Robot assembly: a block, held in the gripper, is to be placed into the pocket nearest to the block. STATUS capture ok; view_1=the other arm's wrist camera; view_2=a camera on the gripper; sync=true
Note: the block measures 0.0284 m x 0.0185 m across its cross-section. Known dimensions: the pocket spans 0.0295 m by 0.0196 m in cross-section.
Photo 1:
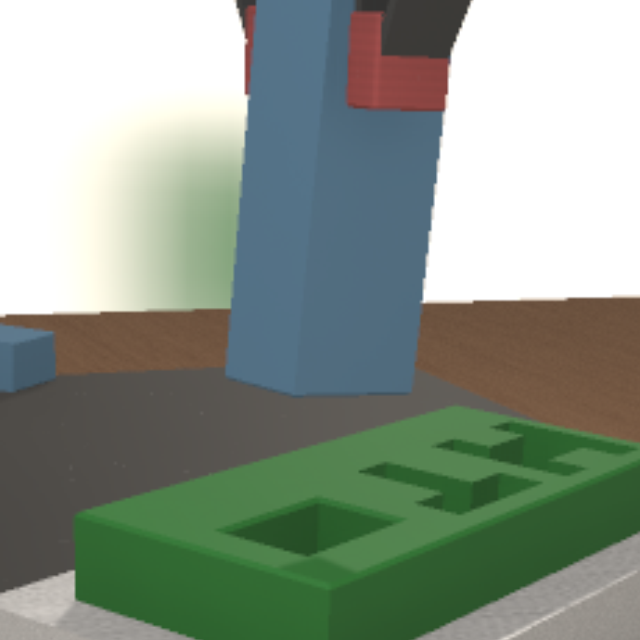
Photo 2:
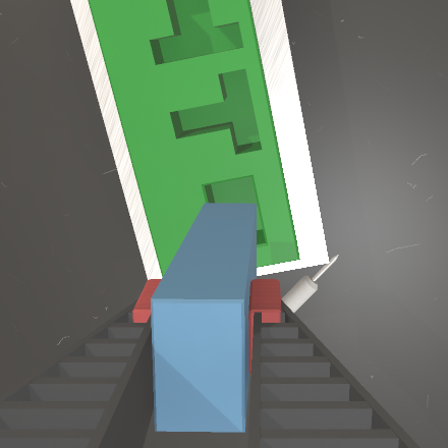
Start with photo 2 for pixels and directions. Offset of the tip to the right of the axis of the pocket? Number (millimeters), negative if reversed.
-0.1
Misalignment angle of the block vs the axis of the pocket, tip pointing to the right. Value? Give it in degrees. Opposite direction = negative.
+2
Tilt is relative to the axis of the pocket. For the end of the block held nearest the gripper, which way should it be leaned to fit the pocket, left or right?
right
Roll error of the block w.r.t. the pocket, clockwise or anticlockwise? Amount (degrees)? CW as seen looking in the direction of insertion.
Clockwise, 11 deg
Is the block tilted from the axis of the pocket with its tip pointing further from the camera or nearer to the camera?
Further
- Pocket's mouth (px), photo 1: [313, 524]
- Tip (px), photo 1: [319, 387]
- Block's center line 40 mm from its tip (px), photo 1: [342, 154]
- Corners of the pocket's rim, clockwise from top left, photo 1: [220, 530], [319, 498], [402, 519], [306, 554]
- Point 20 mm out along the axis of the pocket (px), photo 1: [317, 418]
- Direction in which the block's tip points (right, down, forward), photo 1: [-0.11, 0.95, 0.29]
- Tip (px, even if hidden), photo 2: [230, 241]
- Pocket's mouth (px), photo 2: [235, 215]
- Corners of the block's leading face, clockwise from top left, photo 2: [206, 204], [254, 204], [255, 278], [207, 278]
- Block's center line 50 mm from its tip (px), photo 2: [213, 308]
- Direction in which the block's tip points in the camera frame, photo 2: [0.01, -0.13, 0.99]
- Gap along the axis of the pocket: 25.6 mm
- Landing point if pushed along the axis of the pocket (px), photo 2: [235, 215]
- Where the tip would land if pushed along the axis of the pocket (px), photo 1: [313, 524]
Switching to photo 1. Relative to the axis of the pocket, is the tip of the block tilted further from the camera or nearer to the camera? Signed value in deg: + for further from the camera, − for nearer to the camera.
-4
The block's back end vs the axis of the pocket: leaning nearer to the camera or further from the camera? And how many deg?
Further, 4 deg
